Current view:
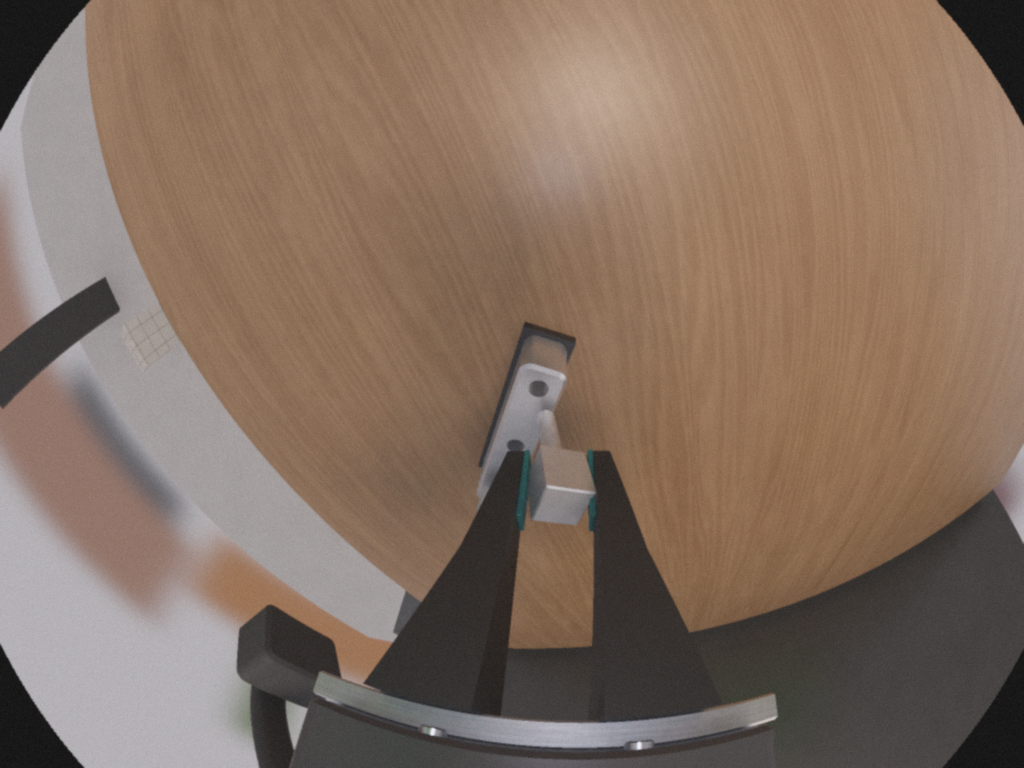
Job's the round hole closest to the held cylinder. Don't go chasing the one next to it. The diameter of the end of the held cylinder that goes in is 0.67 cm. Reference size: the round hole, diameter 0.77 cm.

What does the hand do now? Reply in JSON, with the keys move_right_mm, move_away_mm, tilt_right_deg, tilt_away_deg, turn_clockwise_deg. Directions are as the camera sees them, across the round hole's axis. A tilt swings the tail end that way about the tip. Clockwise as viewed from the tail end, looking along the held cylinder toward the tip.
{"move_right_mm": -3.4, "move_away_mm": -10.2, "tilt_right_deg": -9, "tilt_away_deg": 6, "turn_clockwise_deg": 0}
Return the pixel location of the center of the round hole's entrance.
[538, 388]
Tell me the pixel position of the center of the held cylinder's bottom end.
[545, 416]
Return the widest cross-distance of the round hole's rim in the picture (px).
21 px
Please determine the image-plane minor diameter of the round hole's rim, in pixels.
17 px
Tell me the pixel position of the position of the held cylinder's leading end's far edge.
[544, 421]
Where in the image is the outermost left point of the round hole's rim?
[528, 388]
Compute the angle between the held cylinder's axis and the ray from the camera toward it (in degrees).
34°
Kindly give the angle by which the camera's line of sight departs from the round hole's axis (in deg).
35°
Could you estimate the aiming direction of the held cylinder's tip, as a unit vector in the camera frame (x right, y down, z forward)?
[-0.03, -0.49, 0.87]
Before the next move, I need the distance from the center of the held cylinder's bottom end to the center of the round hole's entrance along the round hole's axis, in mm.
3.2 mm
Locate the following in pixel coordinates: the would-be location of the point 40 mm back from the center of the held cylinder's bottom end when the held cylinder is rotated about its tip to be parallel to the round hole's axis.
[538, 500]
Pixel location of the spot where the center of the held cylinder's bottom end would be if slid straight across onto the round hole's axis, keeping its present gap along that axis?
[538, 393]
